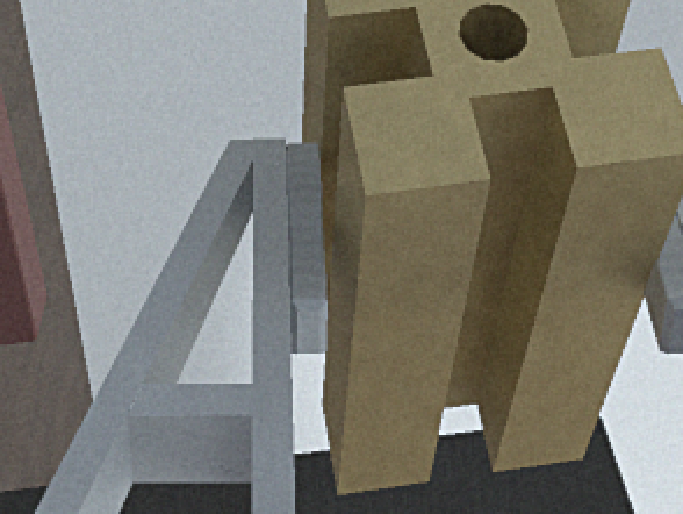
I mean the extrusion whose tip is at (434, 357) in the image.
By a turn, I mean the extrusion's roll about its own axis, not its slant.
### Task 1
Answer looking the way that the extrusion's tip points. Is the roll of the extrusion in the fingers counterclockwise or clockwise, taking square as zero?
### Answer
Counterclockwise

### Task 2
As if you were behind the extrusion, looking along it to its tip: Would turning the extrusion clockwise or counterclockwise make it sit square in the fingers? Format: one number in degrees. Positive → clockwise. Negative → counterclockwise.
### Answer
8

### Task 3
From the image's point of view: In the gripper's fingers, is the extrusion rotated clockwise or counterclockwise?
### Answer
Counterclockwise
